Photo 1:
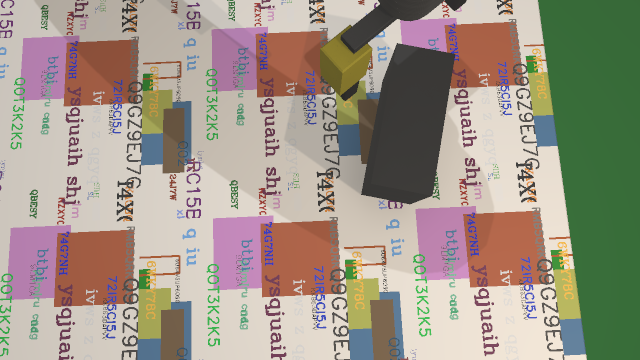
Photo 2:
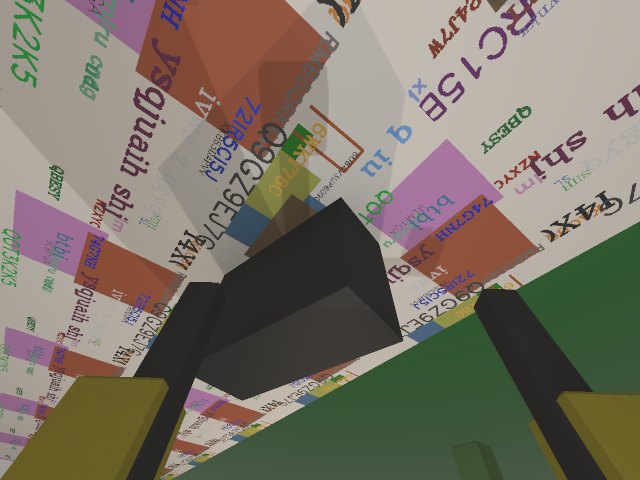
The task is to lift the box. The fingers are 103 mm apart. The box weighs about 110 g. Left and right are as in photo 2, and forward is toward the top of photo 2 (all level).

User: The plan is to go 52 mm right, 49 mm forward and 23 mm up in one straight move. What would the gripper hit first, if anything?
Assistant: Nothing
